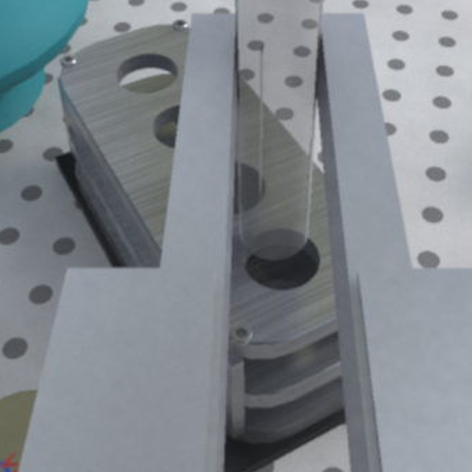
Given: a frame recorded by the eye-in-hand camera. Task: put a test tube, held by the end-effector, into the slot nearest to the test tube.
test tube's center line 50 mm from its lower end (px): (277, 74)
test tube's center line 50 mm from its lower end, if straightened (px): (277, 62)
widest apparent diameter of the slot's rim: 77 px
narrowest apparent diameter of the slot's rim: 61 px
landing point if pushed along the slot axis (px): (273, 247)
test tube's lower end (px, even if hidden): (273, 233)
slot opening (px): (281, 258)

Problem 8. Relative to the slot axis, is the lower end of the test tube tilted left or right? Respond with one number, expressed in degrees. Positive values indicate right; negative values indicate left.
0.0
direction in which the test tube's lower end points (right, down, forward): [0.00, 0.72, 0.69]
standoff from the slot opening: 4.6 mm

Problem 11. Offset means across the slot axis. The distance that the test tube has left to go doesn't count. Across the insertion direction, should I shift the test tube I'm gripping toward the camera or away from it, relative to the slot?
I should shift it toward the camera.

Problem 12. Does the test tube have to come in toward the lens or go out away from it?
in

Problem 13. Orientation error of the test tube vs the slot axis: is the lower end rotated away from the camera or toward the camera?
away

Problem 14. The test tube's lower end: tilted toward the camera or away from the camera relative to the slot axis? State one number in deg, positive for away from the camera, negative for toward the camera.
4.1
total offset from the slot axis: 3.7 mm
